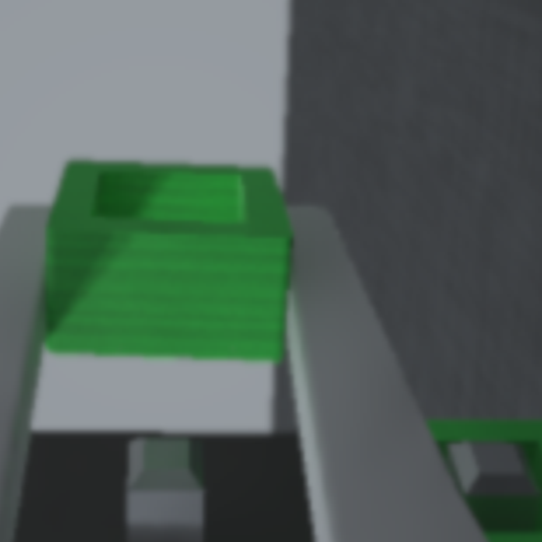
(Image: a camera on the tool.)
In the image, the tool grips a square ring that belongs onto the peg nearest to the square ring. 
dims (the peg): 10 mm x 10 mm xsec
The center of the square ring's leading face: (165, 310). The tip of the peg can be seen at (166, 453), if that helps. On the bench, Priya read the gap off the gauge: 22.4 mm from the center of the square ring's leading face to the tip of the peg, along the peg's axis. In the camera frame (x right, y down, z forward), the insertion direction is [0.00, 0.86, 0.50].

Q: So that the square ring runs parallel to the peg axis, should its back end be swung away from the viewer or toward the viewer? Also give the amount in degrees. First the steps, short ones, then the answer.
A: If it were straight, the square ring would be seen about 56° from end-on
It's seen about 66° from end-on
Its back end leans 66 - 56 = 10° away from the viewer, so its leading end points toward the viewer
Answer: toward, 10°
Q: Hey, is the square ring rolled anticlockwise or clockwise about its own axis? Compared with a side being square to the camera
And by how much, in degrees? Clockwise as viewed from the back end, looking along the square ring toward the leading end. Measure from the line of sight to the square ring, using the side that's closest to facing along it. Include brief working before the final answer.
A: Across its leading end, its midline runs from (56, 306) to (274, 314)
Square to the camera, that would run from (56, 305) to (274, 314)
So it's rolled about 1° anticlockwise
Answer: anticlockwise, 1°
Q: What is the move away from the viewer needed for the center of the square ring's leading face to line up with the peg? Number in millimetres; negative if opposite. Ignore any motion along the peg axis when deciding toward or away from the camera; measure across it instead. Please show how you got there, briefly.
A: Leading end at (165, 310), peg at (166, 453)
Gap along the axis ≈ 22.4 mm
Pushed straight on, it lands at (164, 447)
Its miss has a component of 6.0 px away from the viewer
Scale that way ≈ 4.97 px/mm
Offset = 6.0 / 4.97 = 1.2 mm
Answer: -1.2
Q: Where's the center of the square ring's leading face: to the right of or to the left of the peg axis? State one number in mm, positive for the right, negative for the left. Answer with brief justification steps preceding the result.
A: Leading end at (165, 310), peg at (166, 453)
Gap along the axis ≈ 22.4 mm
Pushed straight on, it lands at (164, 447)
Its miss has a component of 2.1 px to the left
Scale that way ≈ 7.42 px/mm
Offset = 2.1 / 7.42 = 0.3 mm
Answer: -0.3
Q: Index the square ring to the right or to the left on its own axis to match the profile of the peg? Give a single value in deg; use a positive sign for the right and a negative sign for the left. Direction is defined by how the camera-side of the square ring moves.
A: 0
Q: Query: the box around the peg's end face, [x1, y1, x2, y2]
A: [143, 438, 188, 469]
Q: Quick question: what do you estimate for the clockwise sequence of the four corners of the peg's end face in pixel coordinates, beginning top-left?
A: (144, 438), (188, 439), (188, 469), (143, 468)
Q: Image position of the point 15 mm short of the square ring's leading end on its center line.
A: (169, 196)
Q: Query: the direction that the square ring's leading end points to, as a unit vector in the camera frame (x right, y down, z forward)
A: [-0.03, 0.94, 0.35]
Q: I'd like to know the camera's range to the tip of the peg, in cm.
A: 15.3 cm
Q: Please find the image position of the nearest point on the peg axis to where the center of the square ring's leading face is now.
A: (167, 315)
